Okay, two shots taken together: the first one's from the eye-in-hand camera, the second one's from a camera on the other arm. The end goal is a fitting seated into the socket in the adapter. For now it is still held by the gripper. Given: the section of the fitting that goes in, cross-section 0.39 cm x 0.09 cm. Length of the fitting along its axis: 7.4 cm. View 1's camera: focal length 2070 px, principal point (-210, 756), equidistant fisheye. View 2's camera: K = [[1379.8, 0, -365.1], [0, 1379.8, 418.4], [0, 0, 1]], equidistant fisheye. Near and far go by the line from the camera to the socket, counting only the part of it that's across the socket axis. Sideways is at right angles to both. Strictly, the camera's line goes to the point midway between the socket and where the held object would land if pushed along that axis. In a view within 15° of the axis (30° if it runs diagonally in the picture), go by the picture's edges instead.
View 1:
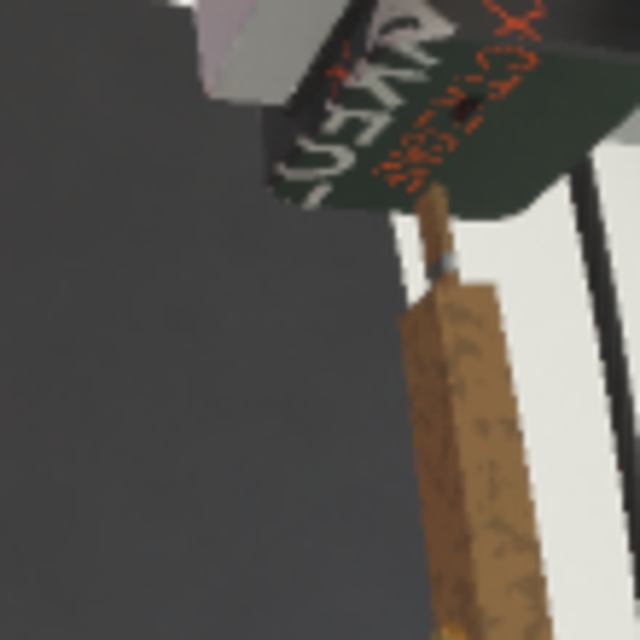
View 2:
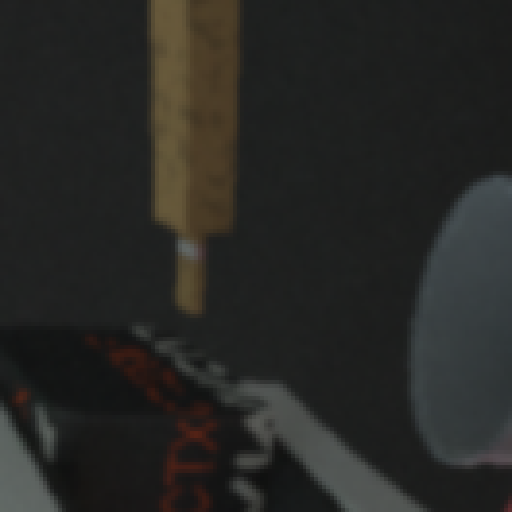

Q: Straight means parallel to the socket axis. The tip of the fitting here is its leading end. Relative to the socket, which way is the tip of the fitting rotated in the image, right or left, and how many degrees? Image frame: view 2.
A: Right, 3.5 degrees
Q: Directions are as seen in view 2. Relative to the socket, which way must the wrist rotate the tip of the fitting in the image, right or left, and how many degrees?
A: Left, 3.5 degrees
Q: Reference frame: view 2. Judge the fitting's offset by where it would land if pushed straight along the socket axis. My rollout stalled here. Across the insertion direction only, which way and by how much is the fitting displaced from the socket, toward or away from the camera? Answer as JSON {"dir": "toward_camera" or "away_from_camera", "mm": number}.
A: {"dir": "away_from_camera", "mm": 2}
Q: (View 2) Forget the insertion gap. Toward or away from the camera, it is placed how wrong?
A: Too far away from the camera
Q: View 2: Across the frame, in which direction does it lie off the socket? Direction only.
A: right
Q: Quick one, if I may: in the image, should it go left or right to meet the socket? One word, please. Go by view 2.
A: left
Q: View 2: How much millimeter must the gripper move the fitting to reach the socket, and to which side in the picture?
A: 3 mm to the left
